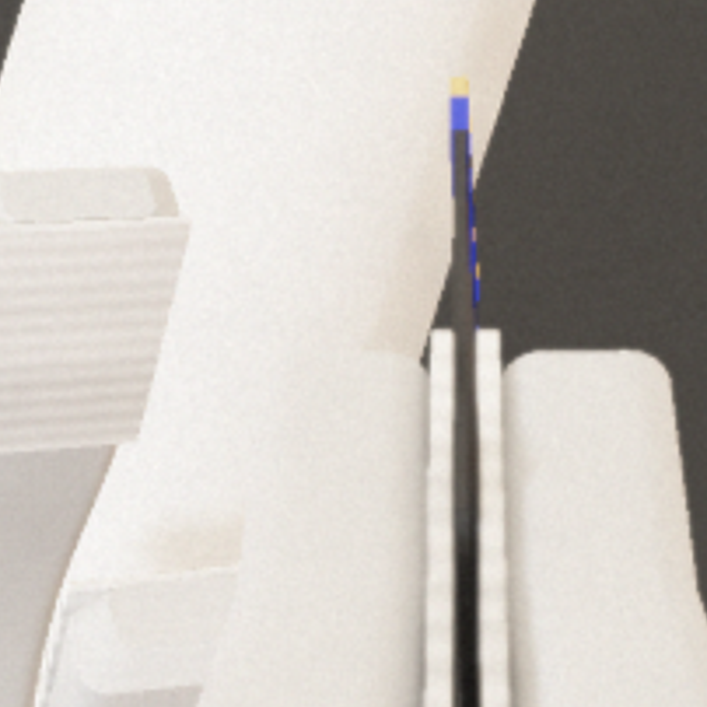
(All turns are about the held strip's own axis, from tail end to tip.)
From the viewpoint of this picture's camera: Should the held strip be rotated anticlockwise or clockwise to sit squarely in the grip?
clockwise
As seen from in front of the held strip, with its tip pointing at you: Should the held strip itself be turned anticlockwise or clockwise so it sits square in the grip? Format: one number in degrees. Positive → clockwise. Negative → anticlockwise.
-2.3
